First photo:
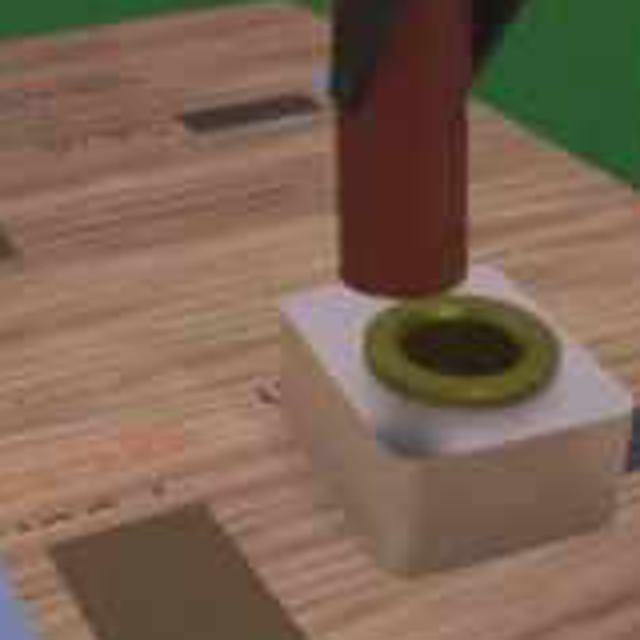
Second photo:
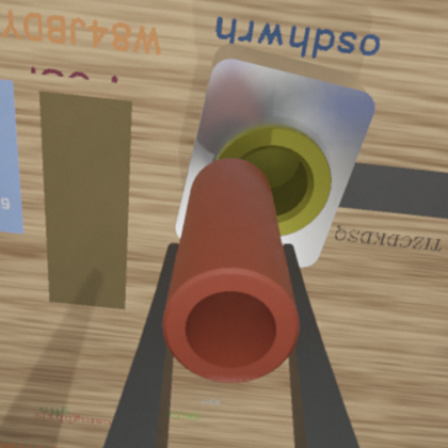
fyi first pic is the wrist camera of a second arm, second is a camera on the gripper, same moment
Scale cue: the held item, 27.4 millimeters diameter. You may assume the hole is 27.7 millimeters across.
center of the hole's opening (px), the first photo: [462, 340]
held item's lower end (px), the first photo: [403, 273]
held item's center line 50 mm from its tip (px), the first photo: [400, 43]
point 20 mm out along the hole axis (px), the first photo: [469, 260]
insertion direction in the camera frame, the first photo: [-0.01, 0.87, 0.50]
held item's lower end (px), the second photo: [230, 197]
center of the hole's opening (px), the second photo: [270, 186]
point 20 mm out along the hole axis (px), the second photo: [274, 210]
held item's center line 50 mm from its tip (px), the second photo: [230, 269]
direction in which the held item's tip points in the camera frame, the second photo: [0.03, -0.38, 0.93]
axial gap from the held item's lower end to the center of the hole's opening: 19.2 mm
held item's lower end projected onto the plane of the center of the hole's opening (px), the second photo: [230, 175]
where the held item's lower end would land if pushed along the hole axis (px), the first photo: [398, 350]

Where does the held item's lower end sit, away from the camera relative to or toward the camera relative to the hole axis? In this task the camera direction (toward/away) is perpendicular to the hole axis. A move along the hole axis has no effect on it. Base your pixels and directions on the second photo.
toward

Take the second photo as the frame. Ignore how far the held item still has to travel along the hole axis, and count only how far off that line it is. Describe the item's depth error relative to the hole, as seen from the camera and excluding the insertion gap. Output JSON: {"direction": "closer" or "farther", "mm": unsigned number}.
{"direction": "closer", "mm": 5.7}

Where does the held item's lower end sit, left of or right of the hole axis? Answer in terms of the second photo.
left

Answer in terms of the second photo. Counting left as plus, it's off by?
14.3 mm

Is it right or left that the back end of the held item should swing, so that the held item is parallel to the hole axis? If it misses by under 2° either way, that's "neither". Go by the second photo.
neither

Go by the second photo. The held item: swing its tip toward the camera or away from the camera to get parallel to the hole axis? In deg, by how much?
toward, 5°

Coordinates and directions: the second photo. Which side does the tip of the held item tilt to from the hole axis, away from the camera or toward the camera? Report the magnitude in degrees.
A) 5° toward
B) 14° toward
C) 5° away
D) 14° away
C

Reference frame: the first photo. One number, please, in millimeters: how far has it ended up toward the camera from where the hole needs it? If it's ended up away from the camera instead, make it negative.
+6.5 mm

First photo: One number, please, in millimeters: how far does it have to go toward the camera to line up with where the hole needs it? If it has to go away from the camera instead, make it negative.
-6.5 mm

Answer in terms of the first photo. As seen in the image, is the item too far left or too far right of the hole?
Too far left

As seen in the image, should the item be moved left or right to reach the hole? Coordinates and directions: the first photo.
Right
